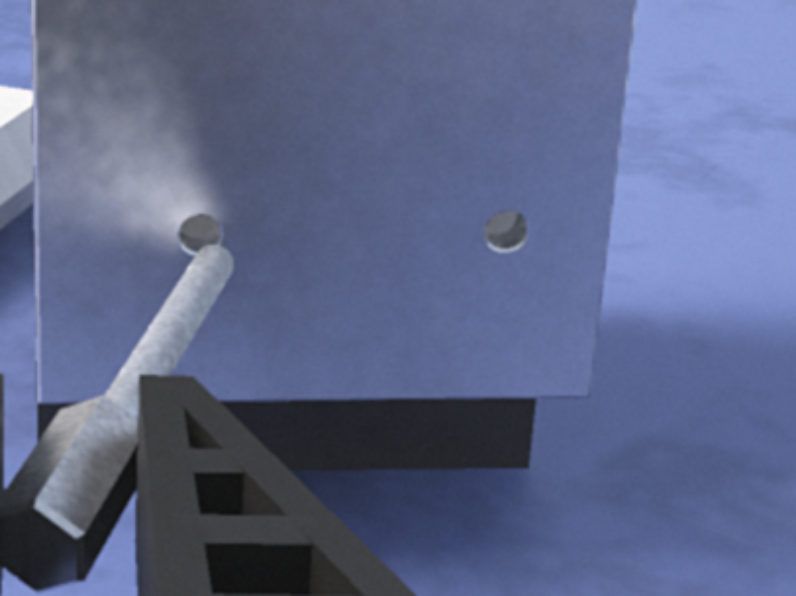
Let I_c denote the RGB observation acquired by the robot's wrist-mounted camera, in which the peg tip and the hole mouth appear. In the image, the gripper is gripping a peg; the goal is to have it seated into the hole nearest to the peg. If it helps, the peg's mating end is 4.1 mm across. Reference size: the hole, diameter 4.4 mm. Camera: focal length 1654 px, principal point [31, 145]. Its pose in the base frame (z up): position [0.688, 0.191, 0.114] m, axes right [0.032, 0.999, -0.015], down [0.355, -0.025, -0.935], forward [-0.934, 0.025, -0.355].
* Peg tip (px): [215, 262]
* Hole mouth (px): [200, 234]
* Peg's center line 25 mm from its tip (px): [143, 377]
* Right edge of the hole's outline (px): [220, 230]
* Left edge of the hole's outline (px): [180, 239]
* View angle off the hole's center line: 24.5°
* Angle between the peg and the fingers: 19.9°
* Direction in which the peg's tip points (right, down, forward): [0.36, -0.37, 0.86]
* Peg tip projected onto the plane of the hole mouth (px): [212, 249]

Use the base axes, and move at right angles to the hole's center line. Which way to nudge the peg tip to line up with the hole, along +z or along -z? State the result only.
+z

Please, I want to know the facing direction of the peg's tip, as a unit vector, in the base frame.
[-0.92, 0.39, 0.03]

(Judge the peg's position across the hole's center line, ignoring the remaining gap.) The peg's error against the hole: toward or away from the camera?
Away

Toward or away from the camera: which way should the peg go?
Toward the camera

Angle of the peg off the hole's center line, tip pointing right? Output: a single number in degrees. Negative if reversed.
20.9

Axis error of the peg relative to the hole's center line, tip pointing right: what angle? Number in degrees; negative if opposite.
20.9

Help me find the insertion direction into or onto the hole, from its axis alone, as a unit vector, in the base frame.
[-1.00, 0.04, 0.00]
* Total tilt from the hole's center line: 21.1°
